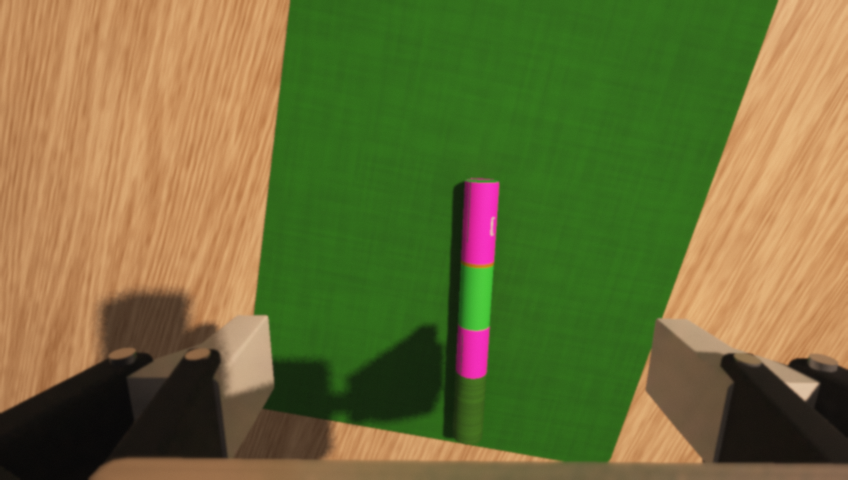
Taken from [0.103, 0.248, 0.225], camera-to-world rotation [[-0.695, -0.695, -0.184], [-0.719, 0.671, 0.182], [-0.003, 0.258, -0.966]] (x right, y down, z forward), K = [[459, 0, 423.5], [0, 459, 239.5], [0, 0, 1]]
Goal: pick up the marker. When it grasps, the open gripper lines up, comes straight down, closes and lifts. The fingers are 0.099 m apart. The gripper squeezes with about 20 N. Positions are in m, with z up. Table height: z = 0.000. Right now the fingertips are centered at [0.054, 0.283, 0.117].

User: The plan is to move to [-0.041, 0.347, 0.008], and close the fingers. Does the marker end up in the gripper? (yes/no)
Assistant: yes

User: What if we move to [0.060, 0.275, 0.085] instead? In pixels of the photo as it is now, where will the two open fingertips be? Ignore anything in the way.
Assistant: [306, 275] and [614, 278]

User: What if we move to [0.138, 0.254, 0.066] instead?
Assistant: [183, 50] and [491, 52]

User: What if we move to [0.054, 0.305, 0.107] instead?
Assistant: [232, 383] and [575, 386]
